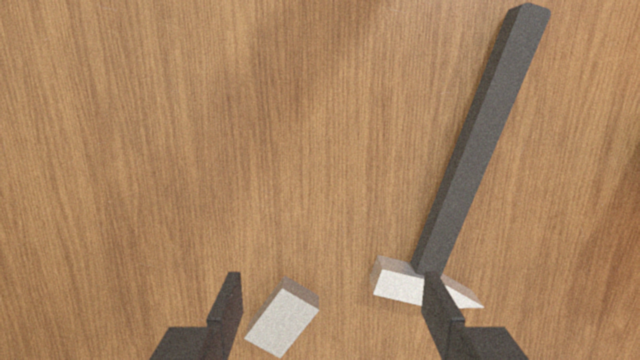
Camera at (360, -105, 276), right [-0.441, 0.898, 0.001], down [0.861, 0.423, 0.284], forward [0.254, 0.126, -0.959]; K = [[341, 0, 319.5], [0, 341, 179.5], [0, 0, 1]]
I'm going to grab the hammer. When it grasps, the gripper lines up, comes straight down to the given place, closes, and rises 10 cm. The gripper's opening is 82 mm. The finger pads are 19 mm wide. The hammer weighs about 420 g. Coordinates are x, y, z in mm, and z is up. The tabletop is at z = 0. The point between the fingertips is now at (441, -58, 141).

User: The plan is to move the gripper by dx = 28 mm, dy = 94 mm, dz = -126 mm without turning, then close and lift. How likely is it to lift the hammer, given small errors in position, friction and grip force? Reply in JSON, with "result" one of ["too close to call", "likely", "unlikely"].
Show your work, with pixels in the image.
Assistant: Open fingertips: (362, 271) and (457, 271)
Their height above the table: 15 mm
Way in: clear.
The fingers overlap it by 10 mm from their tips.
Width at the pads: 62 mm
Once gripped, the pads press on it about 15° from head-on.
Weight: about 420 g
Center of mass: (423, 268), 12 mm horizontally from the middle of where it's gripped
The pads can hold that.
Answer: {"result": "likely"}

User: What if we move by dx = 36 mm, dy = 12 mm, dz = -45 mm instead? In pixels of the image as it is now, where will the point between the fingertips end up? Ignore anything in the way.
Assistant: (320, 301)

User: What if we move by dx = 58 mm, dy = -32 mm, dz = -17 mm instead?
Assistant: (229, 333)

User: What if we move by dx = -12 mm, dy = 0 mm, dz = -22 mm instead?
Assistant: (341, 247)

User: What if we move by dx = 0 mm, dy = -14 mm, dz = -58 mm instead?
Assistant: (308, 227)

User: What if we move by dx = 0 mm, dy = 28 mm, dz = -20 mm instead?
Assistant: (378, 289)

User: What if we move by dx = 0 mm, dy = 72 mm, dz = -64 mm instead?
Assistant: (426, 276)

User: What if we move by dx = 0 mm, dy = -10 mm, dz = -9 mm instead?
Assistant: (312, 272)

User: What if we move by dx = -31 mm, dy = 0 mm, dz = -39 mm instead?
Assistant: (355, 204)
